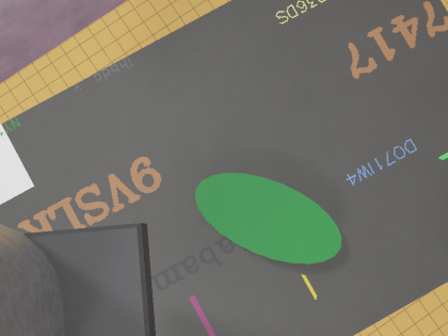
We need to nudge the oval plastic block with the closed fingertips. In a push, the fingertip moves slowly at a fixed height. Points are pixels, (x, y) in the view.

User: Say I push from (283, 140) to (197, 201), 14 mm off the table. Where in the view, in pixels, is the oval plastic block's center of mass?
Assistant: (265, 218)

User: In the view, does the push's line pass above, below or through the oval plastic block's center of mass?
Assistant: Above it

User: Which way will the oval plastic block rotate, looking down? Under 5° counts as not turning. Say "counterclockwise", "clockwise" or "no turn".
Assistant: counterclockwise
